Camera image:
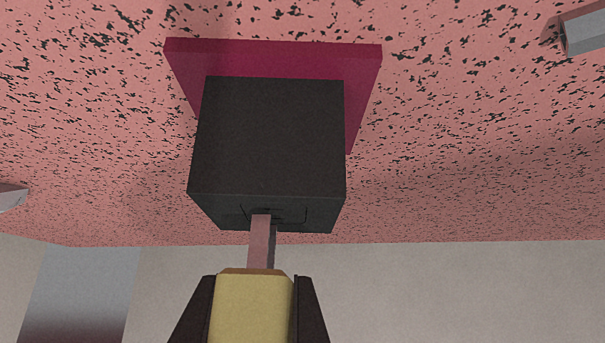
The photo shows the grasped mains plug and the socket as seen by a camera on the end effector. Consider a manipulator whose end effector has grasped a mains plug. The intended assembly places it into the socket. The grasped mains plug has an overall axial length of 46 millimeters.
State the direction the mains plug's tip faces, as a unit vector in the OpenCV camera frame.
[0.04, -0.90, 0.42]
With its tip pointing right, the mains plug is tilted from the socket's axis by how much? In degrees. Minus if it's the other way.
1
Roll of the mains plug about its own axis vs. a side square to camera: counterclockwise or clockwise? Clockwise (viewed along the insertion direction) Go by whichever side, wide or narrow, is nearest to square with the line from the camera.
counterclockwise
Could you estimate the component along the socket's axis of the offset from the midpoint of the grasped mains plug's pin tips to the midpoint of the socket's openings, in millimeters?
3 mm
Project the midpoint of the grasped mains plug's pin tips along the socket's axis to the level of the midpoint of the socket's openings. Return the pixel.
[266, 211]
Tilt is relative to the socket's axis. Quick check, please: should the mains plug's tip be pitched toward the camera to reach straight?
Yes
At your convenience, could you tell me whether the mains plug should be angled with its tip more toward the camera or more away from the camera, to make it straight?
Toward
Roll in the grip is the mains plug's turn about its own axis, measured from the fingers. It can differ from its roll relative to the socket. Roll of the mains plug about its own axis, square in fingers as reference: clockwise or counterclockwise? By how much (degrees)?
counterclockwise, 7°
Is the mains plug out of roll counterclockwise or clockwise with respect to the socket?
counterclockwise
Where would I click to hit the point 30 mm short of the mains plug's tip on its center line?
[257, 310]
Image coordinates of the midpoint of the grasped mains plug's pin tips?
[265, 219]
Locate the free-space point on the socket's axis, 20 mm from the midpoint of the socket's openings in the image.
[271, 270]
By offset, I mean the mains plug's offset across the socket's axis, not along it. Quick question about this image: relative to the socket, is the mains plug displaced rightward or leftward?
It's displaced leftward.
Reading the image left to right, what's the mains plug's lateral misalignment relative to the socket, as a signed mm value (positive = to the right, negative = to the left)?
-3 mm
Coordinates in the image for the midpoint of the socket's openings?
[275, 214]
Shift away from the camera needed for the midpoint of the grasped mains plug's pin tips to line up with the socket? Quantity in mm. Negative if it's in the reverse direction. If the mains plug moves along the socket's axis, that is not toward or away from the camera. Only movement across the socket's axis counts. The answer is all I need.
4
